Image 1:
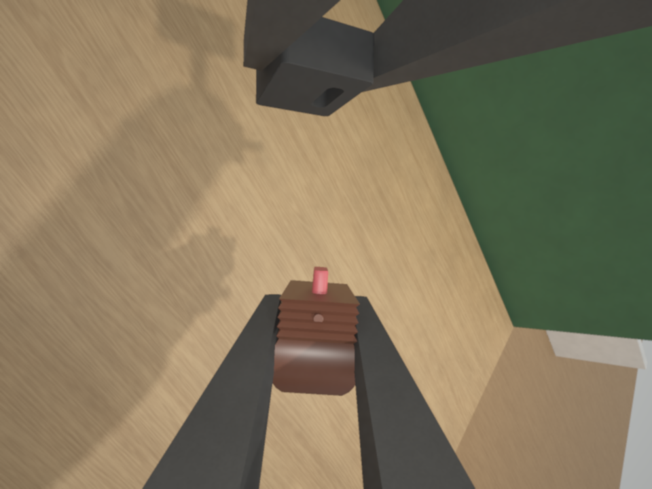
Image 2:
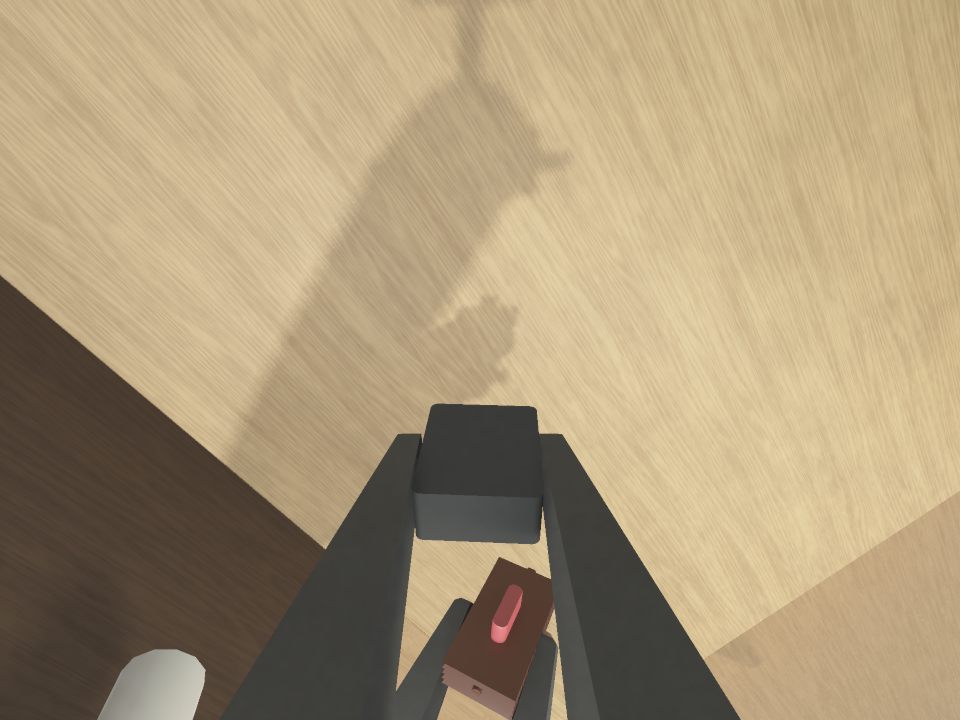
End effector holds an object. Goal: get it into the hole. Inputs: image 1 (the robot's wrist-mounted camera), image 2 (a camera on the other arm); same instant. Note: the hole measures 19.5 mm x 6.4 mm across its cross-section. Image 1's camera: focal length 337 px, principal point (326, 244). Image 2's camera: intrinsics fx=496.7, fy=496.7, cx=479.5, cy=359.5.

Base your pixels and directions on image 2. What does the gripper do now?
Swing the object's back end 3.2° to the right, pivoting on its tip. Turn it 22.7° clockwise, as seen from its back end. Move the object 2.6 mm to the left and 9.0 mm toward the viewer. Then slide it straight in.
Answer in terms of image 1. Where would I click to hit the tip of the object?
(320, 268)
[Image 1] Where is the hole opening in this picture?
(326, 98)
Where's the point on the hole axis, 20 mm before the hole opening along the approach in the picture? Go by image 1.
(325, 152)
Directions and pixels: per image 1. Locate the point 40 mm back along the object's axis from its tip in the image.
(313, 366)
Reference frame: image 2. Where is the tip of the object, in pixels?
(508, 605)
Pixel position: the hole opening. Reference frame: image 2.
(504, 489)
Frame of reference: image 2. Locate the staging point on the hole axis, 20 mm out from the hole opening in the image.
(502, 538)
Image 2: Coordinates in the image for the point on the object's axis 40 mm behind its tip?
(499, 667)
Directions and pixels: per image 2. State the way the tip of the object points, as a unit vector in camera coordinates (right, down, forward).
[0.06, -0.87, -0.49]
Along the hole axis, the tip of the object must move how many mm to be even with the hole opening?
64.5 mm
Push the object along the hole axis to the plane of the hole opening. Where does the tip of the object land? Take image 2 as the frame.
(514, 468)
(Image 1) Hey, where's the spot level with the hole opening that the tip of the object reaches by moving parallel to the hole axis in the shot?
(324, 107)
